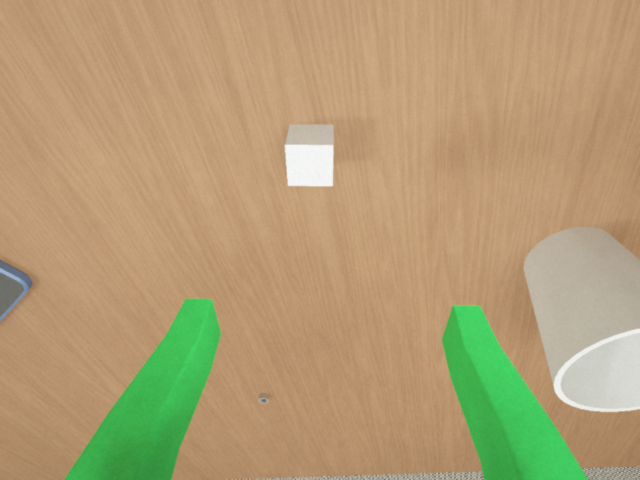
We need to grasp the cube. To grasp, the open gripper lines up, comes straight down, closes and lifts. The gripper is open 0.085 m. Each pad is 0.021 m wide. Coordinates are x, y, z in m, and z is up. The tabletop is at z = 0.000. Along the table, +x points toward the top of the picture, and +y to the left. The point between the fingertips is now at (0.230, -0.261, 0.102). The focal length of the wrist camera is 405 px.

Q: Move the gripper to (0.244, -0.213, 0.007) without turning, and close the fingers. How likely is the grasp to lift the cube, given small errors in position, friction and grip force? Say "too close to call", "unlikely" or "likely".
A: unlikely

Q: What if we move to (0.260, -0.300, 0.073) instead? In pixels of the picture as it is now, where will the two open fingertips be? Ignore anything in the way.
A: (325, 209) and (554, 213)

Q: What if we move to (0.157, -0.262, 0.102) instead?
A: (243, 411) and (417, 417)

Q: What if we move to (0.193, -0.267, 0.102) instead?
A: (245, 371) and (444, 377)

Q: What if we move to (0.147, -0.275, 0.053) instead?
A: (281, 341) and (425, 346)
